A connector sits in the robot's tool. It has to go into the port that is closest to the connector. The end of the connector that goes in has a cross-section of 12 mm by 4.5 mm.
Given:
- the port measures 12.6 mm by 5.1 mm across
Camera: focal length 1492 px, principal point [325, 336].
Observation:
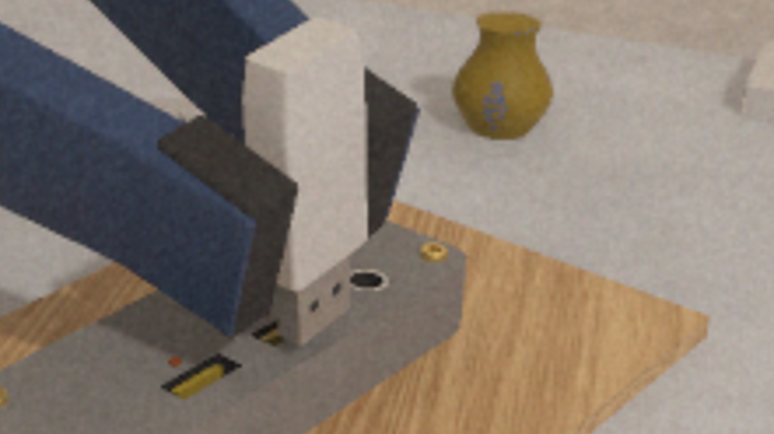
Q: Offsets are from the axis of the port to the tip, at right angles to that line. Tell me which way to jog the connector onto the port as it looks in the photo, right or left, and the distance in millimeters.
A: Left, 4 millimeters
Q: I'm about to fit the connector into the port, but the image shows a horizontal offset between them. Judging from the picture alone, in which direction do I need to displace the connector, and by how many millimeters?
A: Left, 4 mm.
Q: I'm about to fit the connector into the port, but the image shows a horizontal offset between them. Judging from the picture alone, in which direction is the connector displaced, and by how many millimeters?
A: Right, 4 mm.
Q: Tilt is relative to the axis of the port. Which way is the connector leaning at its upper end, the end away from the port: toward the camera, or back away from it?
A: Toward the camera
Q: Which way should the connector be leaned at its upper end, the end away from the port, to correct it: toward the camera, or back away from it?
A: Back away from it
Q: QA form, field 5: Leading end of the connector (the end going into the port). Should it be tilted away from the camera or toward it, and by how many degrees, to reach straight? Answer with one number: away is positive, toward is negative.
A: -8°
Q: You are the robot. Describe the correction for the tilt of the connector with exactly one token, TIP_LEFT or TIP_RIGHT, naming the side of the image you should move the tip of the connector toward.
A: TIP_LEFT
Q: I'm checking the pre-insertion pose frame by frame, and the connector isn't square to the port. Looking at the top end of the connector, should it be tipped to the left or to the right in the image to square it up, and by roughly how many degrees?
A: To the right, about 3°
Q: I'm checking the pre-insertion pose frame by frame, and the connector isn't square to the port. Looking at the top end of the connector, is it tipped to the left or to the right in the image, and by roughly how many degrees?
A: To the left, about 3°
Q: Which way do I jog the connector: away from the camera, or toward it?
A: away
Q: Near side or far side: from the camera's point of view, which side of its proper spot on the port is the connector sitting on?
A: Near side
